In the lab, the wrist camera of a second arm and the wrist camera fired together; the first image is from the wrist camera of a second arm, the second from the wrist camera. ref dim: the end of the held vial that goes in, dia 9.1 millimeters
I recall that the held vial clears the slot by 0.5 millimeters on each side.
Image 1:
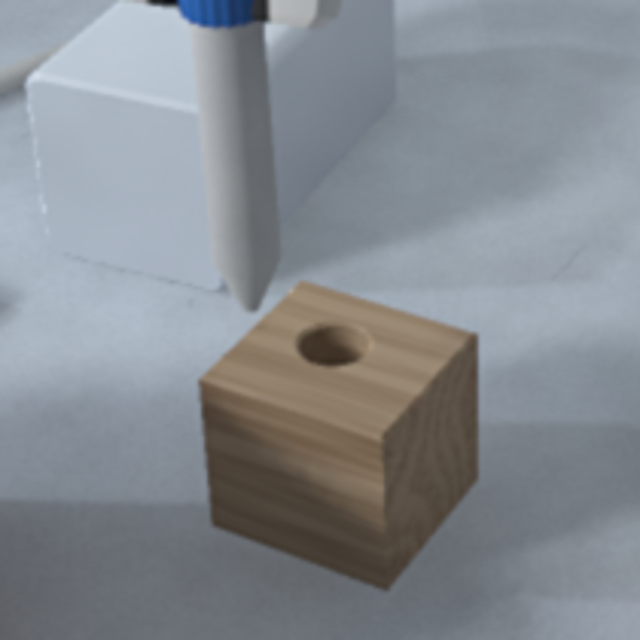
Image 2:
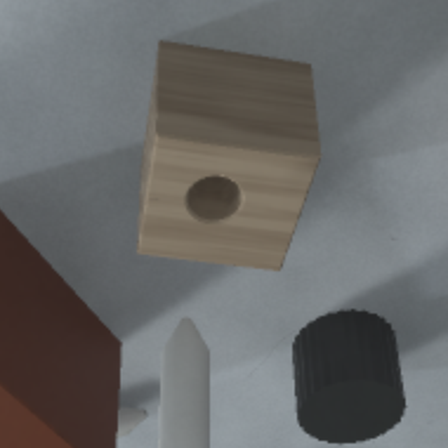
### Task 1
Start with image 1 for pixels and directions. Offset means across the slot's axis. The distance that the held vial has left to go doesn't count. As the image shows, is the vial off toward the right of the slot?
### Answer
No
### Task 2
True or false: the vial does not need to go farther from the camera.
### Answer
False
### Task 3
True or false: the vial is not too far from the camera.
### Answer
True
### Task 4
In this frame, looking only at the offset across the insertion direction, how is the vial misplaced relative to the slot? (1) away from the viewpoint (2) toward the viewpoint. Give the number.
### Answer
2
